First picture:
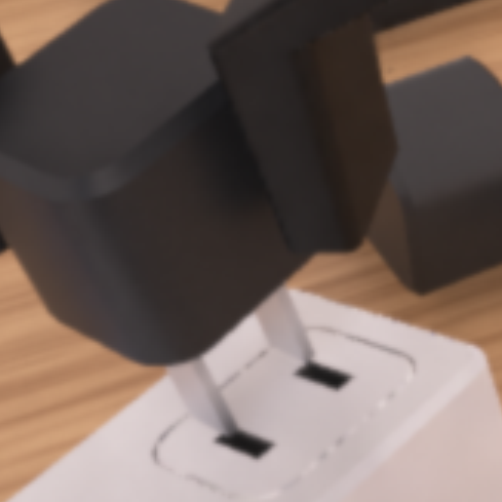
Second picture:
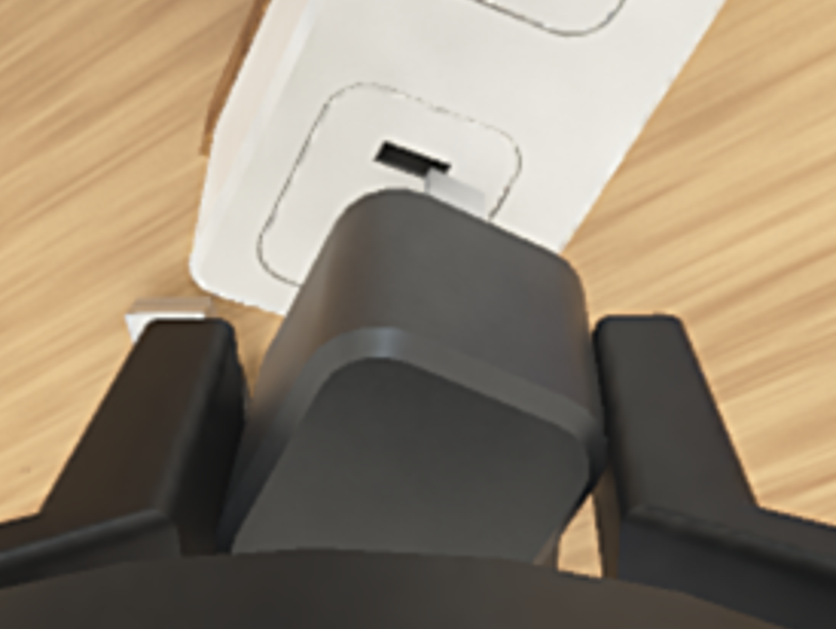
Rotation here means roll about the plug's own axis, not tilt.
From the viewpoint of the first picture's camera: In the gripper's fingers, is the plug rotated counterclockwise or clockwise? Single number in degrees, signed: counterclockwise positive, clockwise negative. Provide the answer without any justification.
-28

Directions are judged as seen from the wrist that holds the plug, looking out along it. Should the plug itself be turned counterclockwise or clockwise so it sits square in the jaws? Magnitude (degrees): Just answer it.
counterclockwise, 28°
